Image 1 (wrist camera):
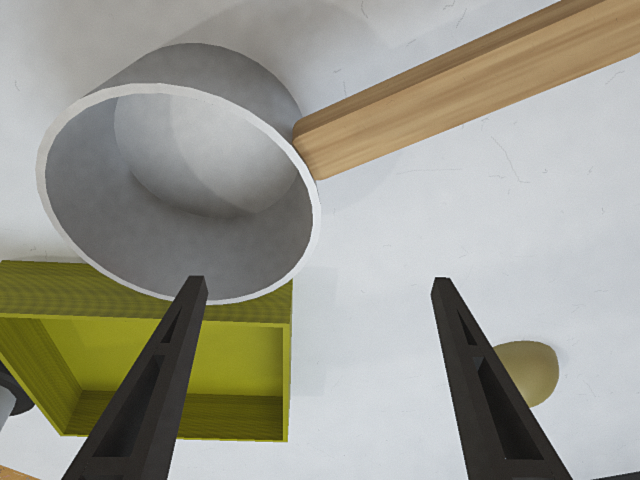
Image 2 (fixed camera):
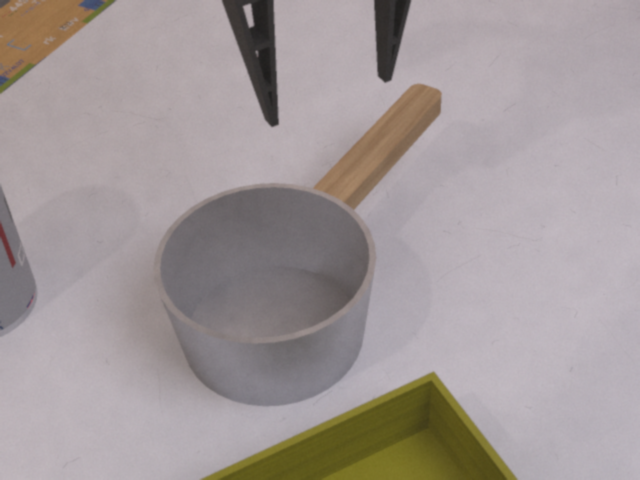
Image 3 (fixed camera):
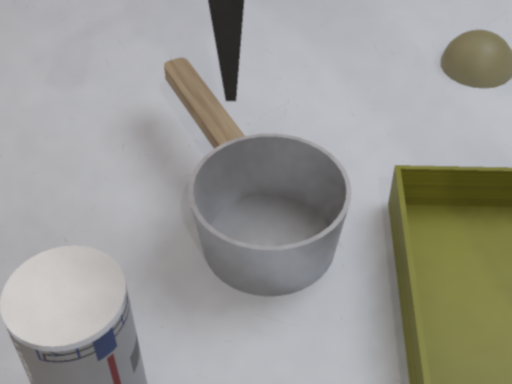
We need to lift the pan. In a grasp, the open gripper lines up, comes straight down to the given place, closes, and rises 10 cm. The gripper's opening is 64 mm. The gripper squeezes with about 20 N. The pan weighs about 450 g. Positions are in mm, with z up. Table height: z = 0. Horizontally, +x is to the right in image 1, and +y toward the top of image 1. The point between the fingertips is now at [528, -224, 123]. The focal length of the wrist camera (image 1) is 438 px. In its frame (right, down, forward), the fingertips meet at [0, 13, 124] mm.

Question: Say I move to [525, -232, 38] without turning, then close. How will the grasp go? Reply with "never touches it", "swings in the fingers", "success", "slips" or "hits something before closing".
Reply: swings in the fingers

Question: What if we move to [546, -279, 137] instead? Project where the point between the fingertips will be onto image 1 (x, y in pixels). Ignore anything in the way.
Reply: [370, 423]

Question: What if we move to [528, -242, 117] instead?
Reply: [319, 308]
